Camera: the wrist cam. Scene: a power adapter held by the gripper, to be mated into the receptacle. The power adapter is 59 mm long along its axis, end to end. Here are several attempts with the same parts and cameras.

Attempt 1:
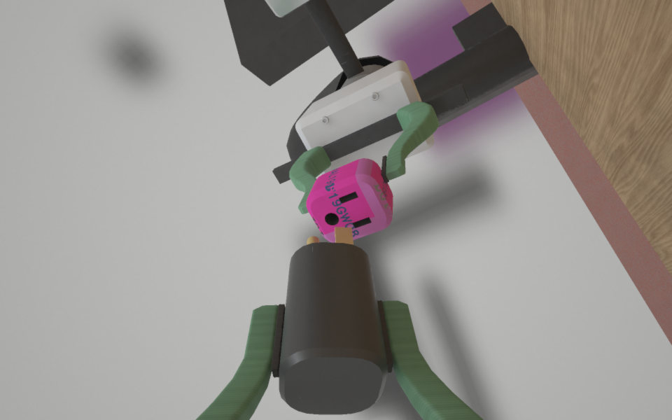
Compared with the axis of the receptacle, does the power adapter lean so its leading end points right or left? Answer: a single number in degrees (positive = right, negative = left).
-12
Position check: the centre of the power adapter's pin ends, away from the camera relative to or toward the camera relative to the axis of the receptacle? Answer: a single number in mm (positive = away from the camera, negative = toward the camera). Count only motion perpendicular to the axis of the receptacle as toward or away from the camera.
+5.0
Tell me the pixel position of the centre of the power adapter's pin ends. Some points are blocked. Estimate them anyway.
[328, 240]
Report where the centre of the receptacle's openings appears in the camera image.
[344, 214]
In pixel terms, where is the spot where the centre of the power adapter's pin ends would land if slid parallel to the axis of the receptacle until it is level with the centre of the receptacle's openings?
[334, 222]

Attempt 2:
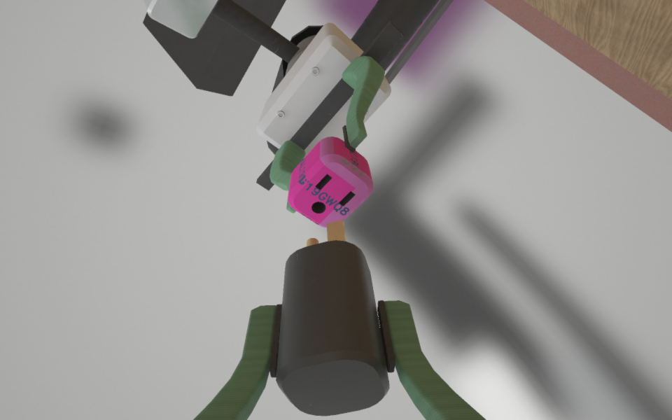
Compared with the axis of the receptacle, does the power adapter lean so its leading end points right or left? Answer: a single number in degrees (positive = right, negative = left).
-1
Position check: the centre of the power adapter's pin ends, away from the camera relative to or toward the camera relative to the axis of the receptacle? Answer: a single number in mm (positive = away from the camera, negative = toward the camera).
+6.1
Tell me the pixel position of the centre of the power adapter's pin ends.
[327, 237]
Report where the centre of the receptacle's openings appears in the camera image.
[327, 198]
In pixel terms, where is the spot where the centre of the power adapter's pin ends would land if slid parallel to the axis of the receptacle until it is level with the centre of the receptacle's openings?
[326, 210]

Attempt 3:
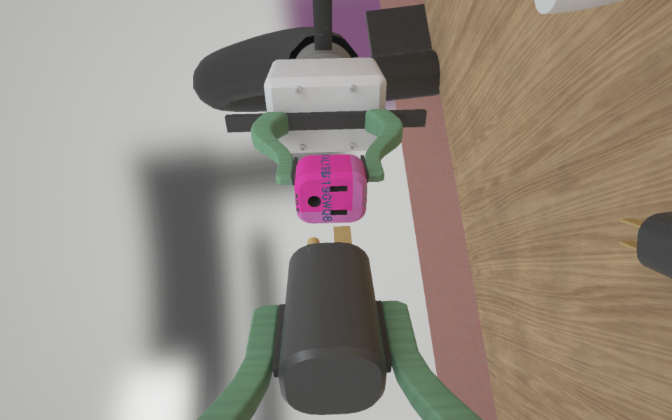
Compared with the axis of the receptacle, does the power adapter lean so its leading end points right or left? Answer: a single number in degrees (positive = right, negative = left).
0
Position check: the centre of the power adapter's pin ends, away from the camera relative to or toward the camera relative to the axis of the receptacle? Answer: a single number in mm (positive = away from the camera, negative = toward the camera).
0.0
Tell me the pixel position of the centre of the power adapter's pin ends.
[328, 240]
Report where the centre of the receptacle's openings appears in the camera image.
[327, 201]
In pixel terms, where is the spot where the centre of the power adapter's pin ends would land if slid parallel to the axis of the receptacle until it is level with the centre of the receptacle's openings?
[327, 201]

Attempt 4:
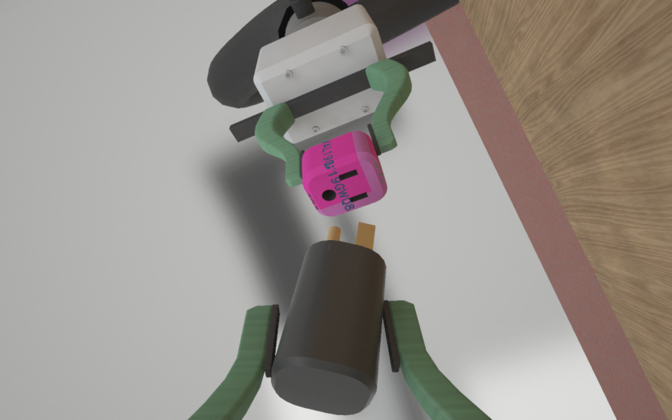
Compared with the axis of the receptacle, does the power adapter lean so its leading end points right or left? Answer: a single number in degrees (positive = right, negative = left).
+14
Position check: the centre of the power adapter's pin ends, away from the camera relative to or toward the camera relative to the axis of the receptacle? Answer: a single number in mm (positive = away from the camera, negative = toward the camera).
+4.6
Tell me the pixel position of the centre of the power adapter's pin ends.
[350, 233]
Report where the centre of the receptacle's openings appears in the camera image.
[342, 190]
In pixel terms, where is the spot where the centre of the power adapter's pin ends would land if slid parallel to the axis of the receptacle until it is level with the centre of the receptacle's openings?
[345, 198]

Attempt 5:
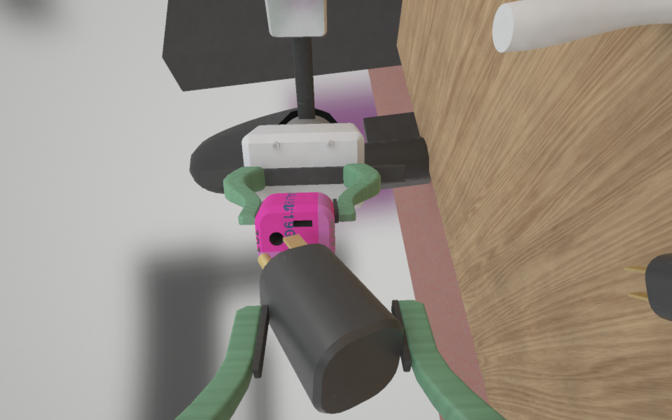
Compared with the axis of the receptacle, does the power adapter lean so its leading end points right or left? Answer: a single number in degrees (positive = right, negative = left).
-29
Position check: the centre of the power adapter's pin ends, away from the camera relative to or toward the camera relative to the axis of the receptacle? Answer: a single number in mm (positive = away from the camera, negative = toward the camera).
+2.6
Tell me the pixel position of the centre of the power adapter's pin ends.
[278, 254]
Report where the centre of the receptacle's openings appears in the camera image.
[291, 238]
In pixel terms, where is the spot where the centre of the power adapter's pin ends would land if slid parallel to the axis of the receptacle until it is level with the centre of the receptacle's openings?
[281, 242]

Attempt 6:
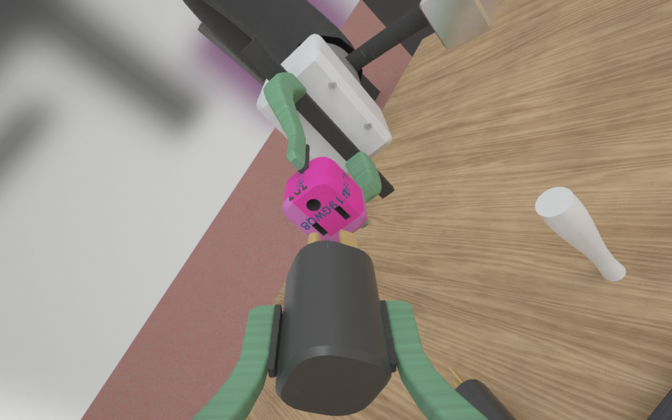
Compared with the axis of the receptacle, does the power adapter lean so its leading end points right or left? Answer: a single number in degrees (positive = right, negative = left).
0
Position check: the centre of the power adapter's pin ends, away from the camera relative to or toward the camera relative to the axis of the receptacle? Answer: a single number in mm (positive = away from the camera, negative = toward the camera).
+2.2
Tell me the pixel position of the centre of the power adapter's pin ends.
[328, 240]
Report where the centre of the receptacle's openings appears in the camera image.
[323, 213]
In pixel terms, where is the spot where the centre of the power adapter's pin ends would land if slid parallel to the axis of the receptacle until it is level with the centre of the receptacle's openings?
[327, 217]
